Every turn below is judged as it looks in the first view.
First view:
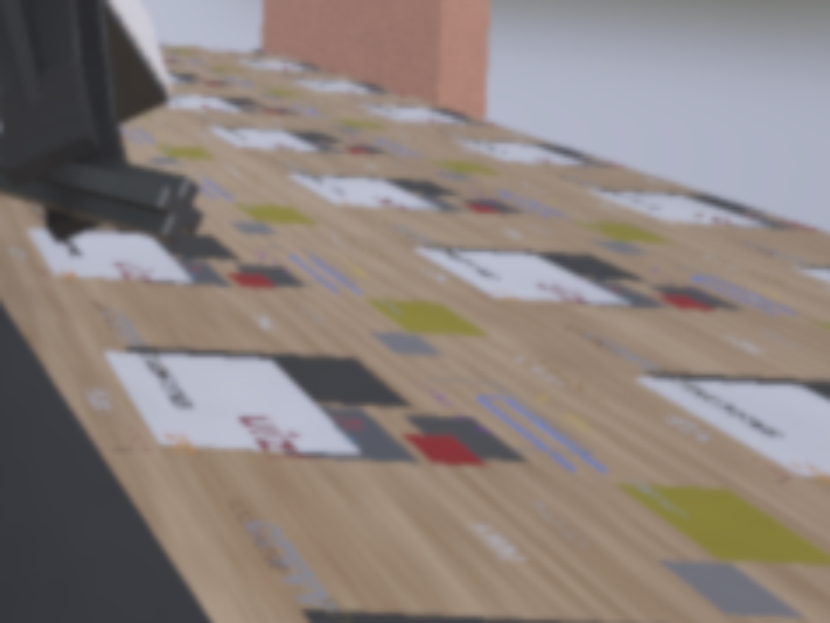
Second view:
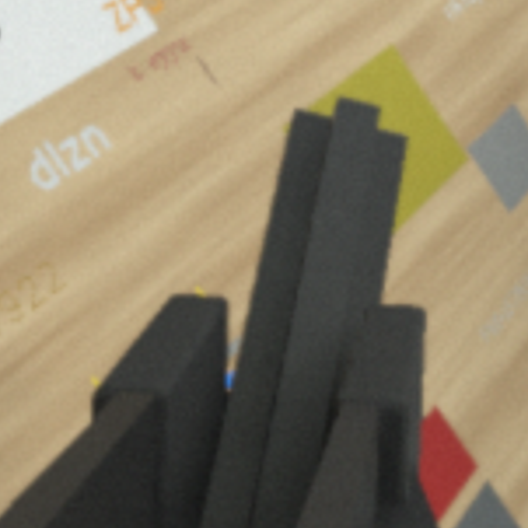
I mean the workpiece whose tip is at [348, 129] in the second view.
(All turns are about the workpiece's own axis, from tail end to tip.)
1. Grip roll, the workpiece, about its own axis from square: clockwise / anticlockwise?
Anticlockwise

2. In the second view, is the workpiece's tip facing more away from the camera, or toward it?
Away
